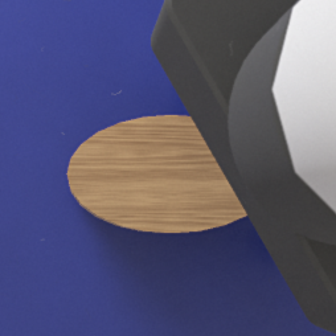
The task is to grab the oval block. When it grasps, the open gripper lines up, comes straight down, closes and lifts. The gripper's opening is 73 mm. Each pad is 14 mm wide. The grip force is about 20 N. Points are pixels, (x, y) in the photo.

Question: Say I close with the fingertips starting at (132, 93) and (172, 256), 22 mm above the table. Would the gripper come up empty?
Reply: No
